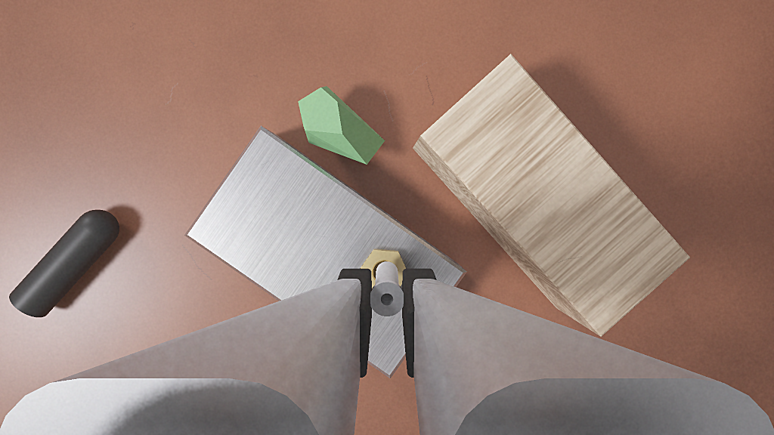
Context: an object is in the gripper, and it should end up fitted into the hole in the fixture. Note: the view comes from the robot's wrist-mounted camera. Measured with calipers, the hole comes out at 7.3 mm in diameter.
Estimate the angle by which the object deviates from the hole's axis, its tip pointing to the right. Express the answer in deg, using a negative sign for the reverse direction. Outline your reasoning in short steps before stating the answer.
Tip at (387, 272)
20 mm back along its center line: (387, 289)
If it were straight, that would be at (387, 282)
The difference has a component of 0.7 px to the left
At about 3.65 px/mm, that's 0.7 / 3.65 = 0.2 mm
Its rear end leans asin(0.2 / 20) = 1° that way, so its tip points to the right
Answer: 1
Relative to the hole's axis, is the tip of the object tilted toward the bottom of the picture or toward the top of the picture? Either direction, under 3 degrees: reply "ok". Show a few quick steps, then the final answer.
Tip at (387, 272)
20 mm back along its center line: (387, 289)
If it were straight, that would be at (387, 282)
The difference has a component of 7.0 px toward the bottom of the picture
At about 3.62 px/mm, that's 7.0 / 3.62 = 1.9 mm
Its rear end leans asin(1.9 / 20) = 5° that way, so its tip points toward the top of the picture
Answer: up
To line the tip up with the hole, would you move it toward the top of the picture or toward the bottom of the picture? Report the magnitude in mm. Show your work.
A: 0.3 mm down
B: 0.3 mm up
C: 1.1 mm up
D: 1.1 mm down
Tip at (387, 272), hole at (384, 272)
Gap along the axis ≈ 7.4 mm
Pushed straight in, it lands at (386, 268)
Its miss has a component of 3.4 px toward the top of the picture
Scale that way ≈ 3.04 px/mm
Offset = 3.4 / 3.04 = 1.1 mm
Answer: D
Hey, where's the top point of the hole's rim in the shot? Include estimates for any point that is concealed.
(384, 261)
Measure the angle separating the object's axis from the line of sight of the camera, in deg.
14 degrees
